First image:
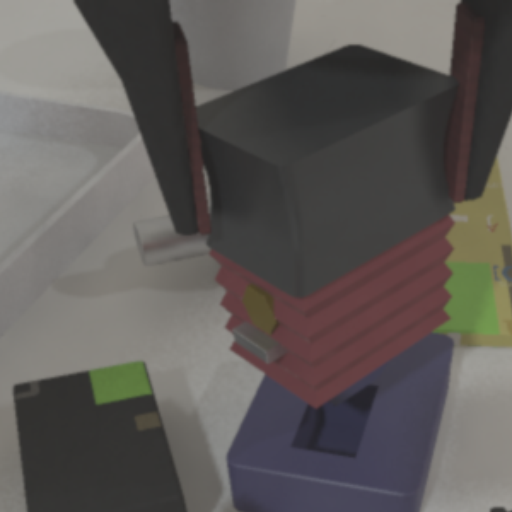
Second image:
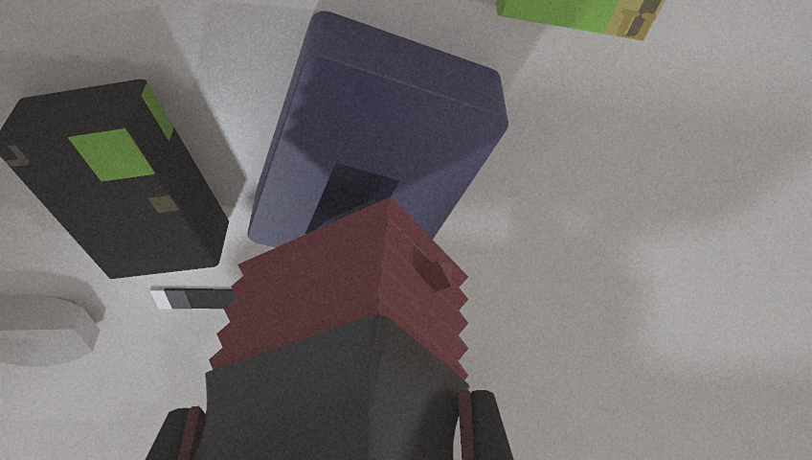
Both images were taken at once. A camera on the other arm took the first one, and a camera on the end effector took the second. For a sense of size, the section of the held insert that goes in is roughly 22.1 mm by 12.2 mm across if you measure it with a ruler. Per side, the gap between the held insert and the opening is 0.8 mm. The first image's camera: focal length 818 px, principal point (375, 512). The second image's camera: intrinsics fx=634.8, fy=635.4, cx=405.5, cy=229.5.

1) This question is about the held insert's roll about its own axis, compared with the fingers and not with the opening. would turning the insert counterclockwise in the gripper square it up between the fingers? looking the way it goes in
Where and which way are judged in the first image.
no

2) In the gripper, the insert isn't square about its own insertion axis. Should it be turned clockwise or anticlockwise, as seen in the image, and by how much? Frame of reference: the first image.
clockwise, 27.7°

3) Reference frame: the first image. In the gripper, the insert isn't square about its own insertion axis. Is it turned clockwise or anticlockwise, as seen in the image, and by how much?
anticlockwise, 27.7°

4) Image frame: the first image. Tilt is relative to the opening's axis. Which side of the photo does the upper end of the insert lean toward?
The left.

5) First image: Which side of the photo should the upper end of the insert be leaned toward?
The right.

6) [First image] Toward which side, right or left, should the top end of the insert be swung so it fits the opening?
right

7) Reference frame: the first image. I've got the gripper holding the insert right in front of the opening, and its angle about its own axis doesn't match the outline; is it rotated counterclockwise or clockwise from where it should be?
It's rotated 33.4° clockwise from where it should be.

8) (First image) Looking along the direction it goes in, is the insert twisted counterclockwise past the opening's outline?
No.

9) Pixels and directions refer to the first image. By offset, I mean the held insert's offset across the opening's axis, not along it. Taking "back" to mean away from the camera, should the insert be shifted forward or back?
forward

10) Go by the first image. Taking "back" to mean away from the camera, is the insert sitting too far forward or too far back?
too far back

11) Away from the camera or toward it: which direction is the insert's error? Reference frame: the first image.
Away from the camera.

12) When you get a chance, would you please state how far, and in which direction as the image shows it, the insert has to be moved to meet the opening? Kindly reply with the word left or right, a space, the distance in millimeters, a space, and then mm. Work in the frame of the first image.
left 2 mm
